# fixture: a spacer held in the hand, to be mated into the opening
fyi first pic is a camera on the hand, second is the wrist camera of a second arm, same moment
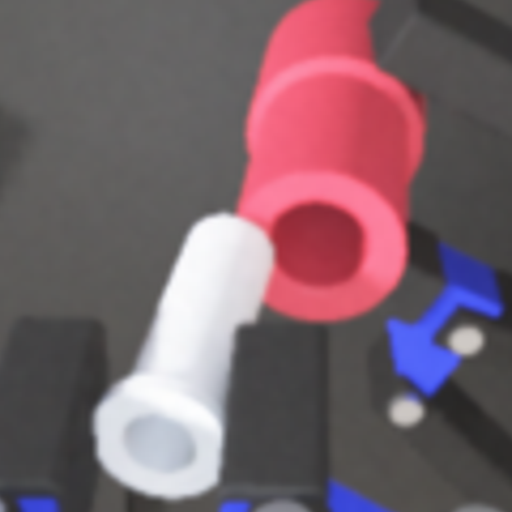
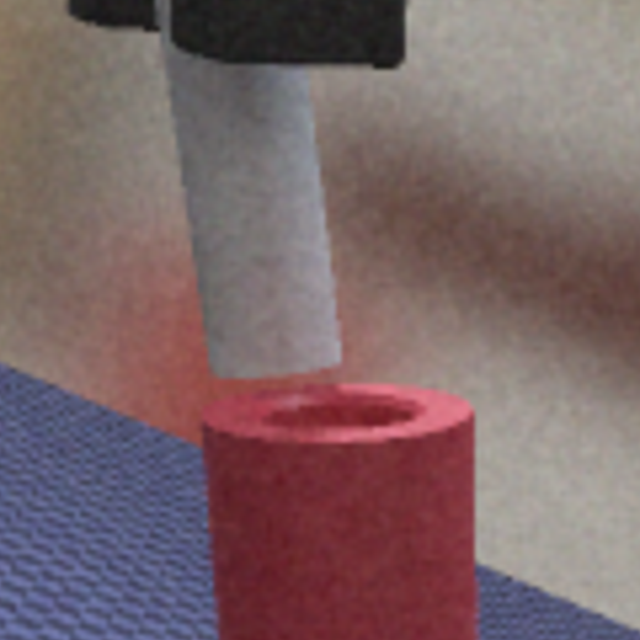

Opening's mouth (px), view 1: (318, 248)
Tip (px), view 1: (230, 253)
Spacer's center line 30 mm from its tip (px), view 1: (165, 428)
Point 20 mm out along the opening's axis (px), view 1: (302, 350)
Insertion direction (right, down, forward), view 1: [0.09, -0.56, 0.82]
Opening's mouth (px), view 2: (337, 410)
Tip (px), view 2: (276, 366)
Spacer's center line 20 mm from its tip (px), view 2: (236, 73)
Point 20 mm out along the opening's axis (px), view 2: (323, 102)
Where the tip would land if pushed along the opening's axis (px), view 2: (278, 387)
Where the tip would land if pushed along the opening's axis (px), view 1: (232, 246)

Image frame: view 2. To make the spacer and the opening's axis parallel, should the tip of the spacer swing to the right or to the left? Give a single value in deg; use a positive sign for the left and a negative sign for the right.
+4

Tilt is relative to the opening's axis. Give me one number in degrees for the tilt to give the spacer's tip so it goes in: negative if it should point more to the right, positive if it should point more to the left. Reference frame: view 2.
+4°

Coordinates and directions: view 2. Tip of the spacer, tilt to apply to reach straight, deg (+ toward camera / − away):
-3°

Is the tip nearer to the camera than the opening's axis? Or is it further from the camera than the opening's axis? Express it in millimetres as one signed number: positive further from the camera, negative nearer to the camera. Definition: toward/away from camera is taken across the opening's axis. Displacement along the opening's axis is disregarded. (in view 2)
+8.6

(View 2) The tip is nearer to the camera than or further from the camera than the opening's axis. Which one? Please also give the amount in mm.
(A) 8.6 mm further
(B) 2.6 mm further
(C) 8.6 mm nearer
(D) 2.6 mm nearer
A

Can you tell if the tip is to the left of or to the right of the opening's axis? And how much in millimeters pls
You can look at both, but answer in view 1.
Left, 9.4 mm

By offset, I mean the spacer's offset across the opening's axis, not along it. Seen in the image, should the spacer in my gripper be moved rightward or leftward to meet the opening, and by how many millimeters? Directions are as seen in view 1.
Rightward, 9.4 mm
